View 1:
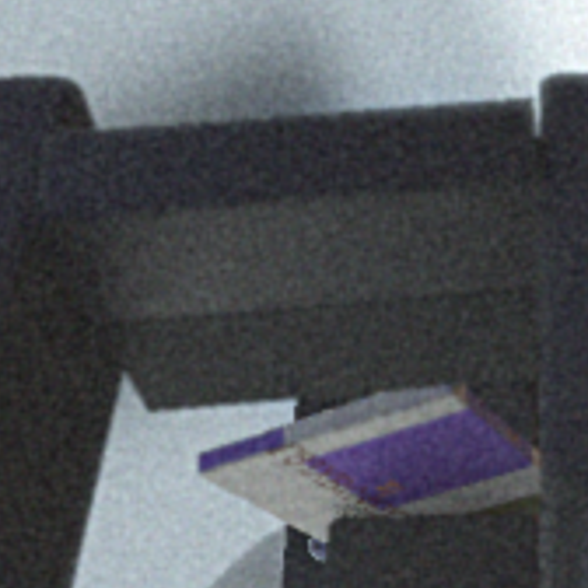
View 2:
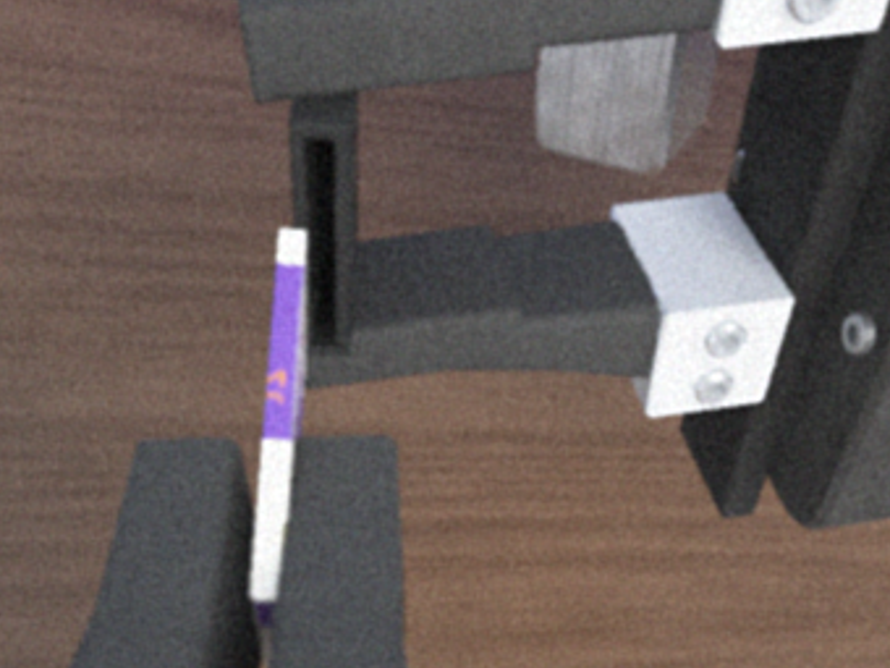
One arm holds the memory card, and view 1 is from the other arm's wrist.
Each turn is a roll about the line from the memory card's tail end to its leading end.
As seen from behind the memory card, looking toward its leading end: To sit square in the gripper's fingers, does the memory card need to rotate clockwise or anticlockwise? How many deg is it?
anticlockwise, 8 degrees
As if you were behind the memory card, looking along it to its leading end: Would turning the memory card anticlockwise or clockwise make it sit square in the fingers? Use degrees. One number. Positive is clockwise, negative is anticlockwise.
-8
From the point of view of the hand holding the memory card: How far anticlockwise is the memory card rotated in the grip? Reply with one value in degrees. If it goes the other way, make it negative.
-8
